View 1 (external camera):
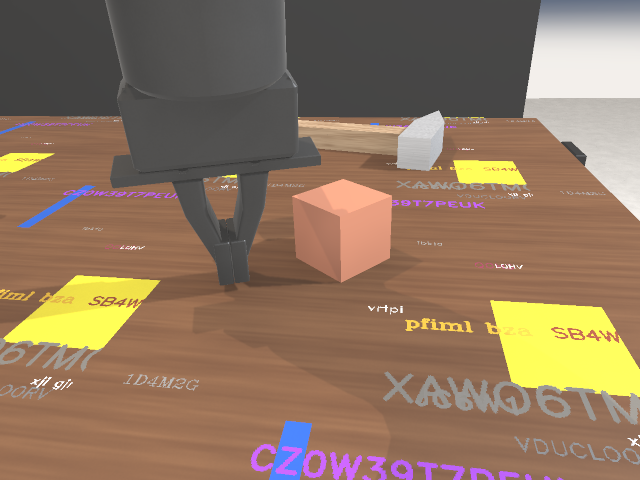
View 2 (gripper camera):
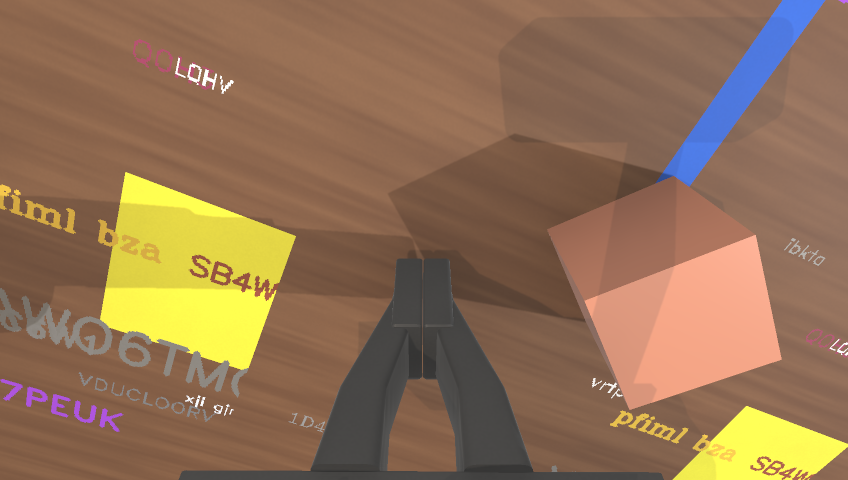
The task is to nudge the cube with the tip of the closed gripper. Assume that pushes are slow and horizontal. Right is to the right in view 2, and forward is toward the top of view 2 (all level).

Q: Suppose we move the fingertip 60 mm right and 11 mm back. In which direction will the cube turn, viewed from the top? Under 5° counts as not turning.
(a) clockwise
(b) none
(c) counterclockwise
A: c

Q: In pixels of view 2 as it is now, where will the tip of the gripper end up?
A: (596, 311)

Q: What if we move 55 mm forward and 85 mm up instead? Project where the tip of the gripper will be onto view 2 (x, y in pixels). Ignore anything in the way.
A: (420, 277)
